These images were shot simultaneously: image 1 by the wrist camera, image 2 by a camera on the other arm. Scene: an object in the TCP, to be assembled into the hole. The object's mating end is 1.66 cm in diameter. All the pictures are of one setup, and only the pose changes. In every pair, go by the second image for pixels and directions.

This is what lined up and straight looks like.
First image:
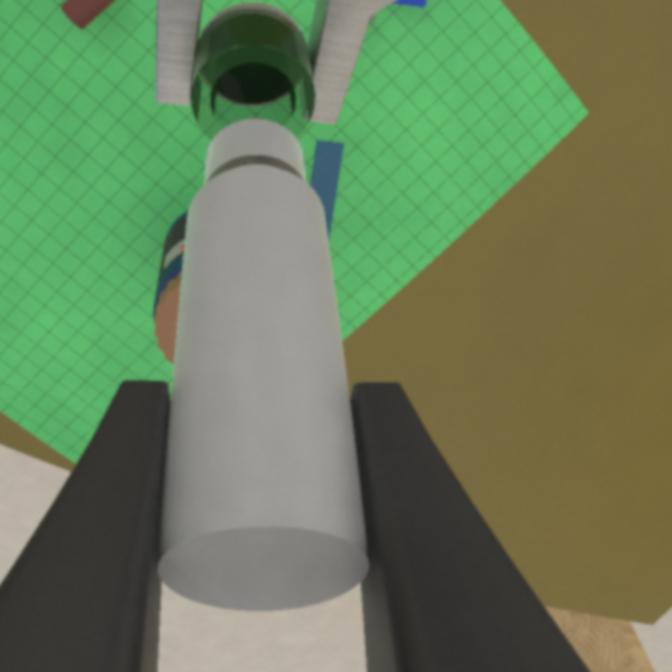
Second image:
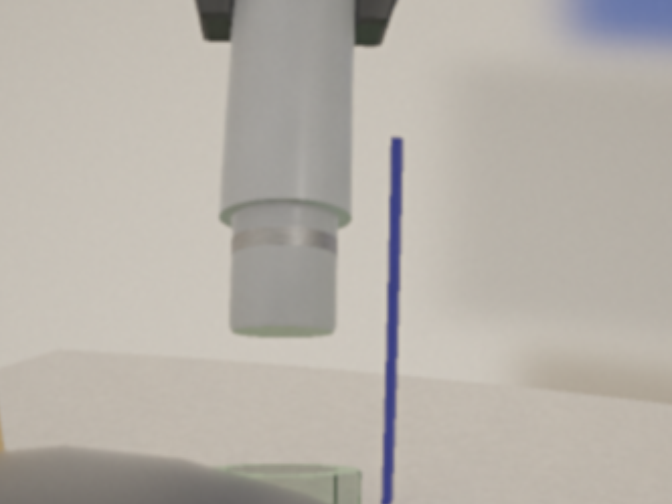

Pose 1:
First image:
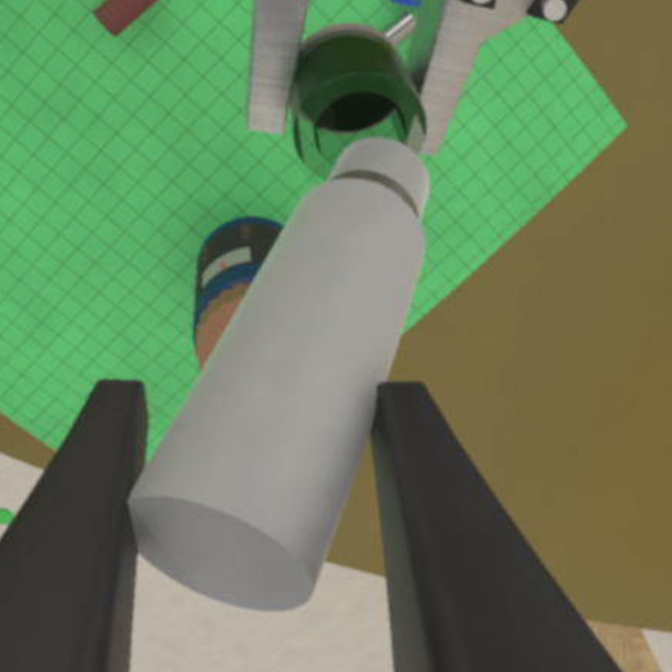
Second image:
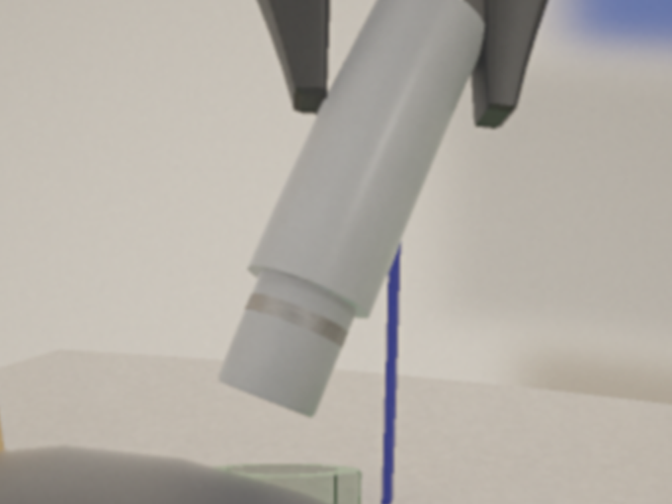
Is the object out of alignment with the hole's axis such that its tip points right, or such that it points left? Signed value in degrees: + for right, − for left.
-21.3

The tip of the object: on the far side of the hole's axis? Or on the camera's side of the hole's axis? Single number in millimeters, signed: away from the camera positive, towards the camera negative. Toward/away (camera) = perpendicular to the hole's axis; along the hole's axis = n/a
2.5

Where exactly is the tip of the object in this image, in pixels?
(264, 399)
